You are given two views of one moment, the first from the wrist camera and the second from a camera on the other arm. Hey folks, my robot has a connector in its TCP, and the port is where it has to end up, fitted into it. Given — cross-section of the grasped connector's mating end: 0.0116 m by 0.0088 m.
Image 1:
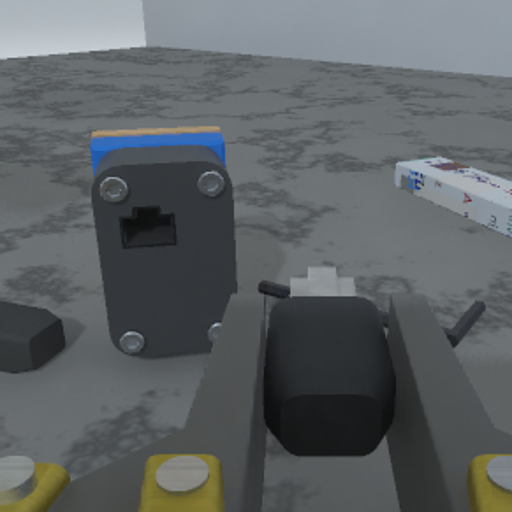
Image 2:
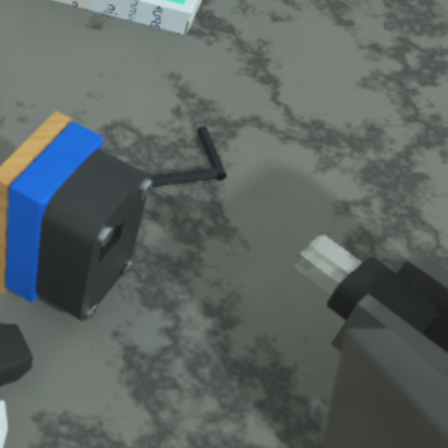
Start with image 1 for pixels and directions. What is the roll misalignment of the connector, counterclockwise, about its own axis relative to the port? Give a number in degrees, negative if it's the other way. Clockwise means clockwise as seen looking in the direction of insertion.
0
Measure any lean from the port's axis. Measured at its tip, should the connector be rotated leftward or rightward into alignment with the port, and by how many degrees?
Leftward, 12°
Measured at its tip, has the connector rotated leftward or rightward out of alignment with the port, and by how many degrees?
Rightward, 12°
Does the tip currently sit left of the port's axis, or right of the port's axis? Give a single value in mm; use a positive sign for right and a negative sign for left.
+31.3
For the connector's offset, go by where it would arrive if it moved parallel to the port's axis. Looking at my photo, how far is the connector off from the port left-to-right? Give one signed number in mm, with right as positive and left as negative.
+31.3 mm
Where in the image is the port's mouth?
(148, 231)
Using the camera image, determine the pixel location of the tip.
(321, 293)
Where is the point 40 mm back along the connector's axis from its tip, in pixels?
(331, 424)
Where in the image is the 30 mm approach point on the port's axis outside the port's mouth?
(150, 279)
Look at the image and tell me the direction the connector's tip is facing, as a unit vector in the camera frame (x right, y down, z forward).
[0.00, -0.41, 0.91]
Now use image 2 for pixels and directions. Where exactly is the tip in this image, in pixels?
(308, 250)
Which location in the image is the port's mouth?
(110, 242)
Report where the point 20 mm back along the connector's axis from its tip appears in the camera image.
(362, 290)
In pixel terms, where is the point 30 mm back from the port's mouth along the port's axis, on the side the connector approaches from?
(194, 289)
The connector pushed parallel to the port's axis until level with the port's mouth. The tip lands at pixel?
(162, 176)
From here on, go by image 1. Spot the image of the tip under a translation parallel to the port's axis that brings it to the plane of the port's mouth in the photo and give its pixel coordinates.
(271, 209)
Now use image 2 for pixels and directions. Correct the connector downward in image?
Yes
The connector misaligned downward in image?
No
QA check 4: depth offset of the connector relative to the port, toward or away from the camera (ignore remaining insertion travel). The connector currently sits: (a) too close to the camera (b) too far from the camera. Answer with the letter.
b
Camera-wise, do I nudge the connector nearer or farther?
nearer
